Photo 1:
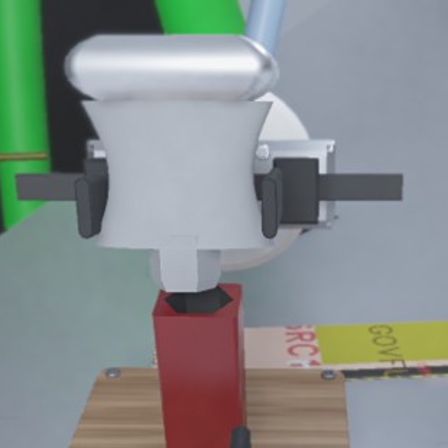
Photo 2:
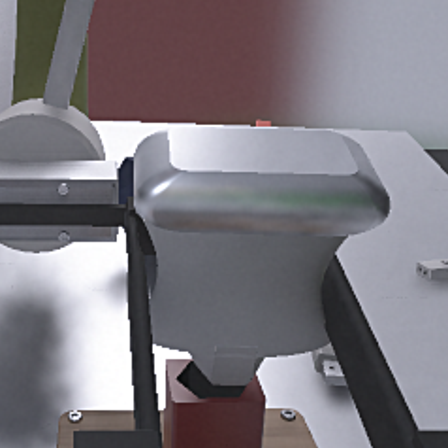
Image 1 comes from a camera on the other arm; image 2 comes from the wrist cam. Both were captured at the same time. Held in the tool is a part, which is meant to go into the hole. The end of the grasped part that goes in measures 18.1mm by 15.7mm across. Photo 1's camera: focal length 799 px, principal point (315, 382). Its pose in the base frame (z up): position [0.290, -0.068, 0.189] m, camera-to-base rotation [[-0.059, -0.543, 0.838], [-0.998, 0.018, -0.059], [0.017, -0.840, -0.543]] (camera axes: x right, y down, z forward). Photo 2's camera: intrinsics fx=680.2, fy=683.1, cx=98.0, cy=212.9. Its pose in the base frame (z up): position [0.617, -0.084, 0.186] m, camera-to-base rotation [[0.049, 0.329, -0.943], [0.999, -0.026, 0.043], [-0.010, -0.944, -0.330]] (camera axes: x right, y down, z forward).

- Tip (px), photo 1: (186, 287)
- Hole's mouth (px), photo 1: (198, 299)
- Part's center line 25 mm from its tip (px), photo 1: (181, 186)
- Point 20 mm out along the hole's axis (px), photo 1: (193, 226)
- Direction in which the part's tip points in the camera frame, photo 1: [0.00, 0.95, 0.30]
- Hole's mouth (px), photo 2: (213, 378)
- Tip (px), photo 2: (225, 364)
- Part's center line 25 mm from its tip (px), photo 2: (238, 284)
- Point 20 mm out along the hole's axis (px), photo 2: (217, 303)
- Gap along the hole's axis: 3.6 mm
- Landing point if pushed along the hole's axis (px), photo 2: (225, 377)
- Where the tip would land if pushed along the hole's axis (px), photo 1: (187, 299)

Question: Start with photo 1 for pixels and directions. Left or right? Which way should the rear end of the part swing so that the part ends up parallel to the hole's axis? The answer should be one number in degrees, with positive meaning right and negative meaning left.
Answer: -2

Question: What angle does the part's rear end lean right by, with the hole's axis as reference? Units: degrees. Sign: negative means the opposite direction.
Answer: 2

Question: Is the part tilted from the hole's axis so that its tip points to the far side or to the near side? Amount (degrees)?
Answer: Near side, 15 deg

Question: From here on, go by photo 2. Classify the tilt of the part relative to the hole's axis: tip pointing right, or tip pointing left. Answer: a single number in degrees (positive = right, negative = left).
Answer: -4

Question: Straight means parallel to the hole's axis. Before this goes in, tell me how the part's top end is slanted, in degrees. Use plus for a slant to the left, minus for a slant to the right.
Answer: -4°
